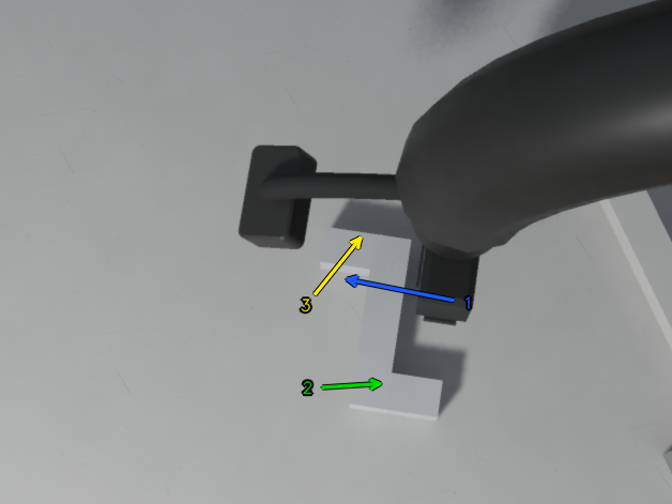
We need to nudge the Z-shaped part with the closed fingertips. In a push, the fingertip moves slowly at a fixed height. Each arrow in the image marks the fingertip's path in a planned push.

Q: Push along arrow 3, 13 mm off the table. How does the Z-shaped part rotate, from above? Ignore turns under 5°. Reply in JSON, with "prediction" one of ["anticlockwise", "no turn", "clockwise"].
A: {"prediction": "clockwise"}
